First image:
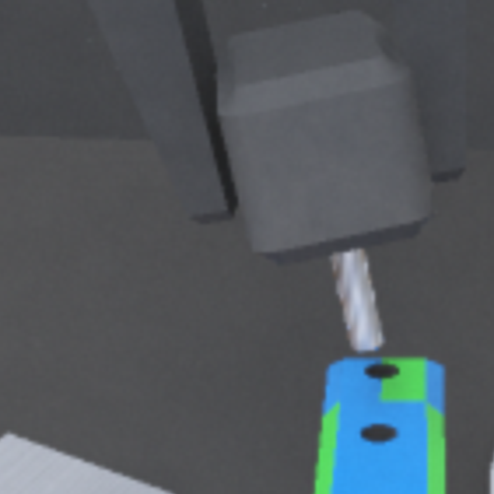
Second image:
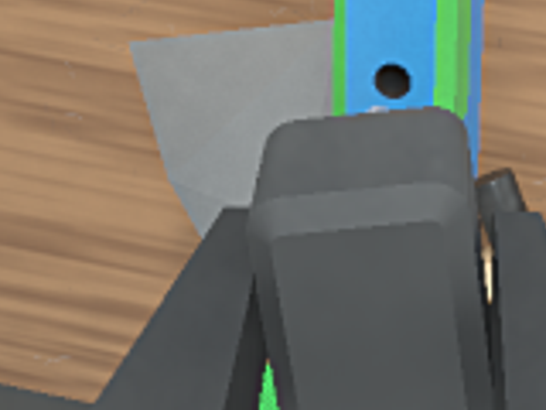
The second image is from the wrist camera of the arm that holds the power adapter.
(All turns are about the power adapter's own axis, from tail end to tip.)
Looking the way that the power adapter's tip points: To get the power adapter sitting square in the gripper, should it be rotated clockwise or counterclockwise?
Clockwise
